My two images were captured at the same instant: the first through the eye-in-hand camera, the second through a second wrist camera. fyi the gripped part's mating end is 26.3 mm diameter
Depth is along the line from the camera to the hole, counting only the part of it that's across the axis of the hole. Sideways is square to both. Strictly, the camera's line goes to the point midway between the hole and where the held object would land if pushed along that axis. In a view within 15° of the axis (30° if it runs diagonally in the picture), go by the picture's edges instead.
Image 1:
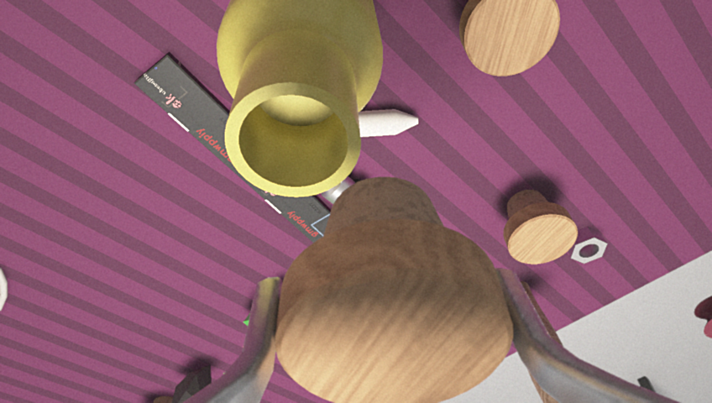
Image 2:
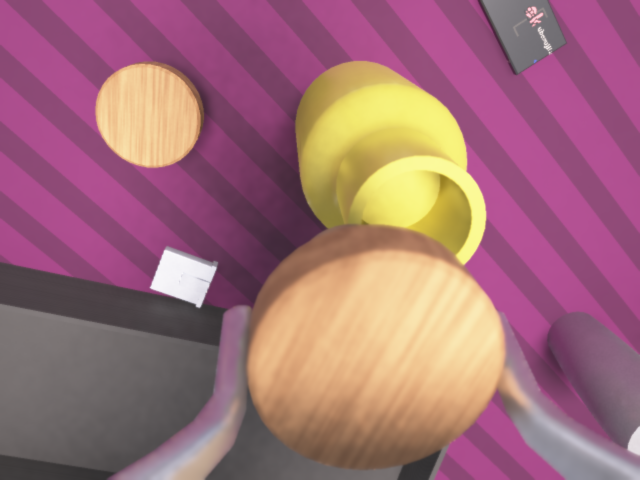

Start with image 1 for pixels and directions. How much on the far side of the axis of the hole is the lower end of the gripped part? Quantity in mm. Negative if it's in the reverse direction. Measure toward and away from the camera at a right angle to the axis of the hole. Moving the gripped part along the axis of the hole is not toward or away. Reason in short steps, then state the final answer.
Image 1: leading end at (381, 217), hole at (293, 144)
Image 2: leading end at (349, 275), hole at (416, 224)
Let g be the gap along the axis, d the offset away from image 1's camera, and s the offset to the right in image 1
s ≈ 19.1 mm
In image 1 it looks 13.0 mm out along the axis: 0.55 g + 0.83 d - 0.12 s = 13.0
In image 2 it looks 1.9 mm out along the axis: 0.42 g - 0.74 d - 0.53 s = 1.9
Solving: g = 28.2 mm, d = -0.3 mm
Answer: -0.3

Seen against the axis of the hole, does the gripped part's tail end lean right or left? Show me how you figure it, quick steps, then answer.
Leading end at (381, 217)
30 mm back along its center line: (393, 345)
If it were straight, that would be at (398, 345)
The difference has a component of 5.3 px left
At about 6.35 px/mm, that's 5.3 / 6.35 = 0.8 mm
Its tail end leans asin(0.8 / 30) = 2° that way, so its leading end points right
Answer: left

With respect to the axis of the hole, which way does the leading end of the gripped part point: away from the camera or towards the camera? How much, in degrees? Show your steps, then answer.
If it were straight, the gripped part would be seen about 42° from end-on
It's seen about 42° from end-on
Its tail end leans 42 - 42 = 0°
Answer: 0°

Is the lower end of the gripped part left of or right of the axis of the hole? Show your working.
Leading end at (381, 217), hole at (293, 144)
Gap along the axis ≈ 28.1 mm
Pushed straight in, it lands at (371, 141)
Its miss has a component of 78.2 px right
Scale that way ≈ 4.09 px/mm
Offset = 78.2 / 4.09 = 19.1 mm
Answer: right
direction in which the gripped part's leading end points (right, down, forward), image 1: [-0.02, -0.64, 0.77]
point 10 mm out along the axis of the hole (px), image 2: (426, 240)
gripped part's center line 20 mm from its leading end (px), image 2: (366, 330)
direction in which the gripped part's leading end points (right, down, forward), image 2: [-0.09, -0.38, 0.92]
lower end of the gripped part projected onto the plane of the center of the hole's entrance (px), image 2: (336, 222)

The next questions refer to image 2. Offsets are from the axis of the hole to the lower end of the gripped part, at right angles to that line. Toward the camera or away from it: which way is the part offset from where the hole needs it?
Toward

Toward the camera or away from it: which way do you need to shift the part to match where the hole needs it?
Away

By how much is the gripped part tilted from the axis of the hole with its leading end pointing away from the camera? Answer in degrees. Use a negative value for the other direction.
-1
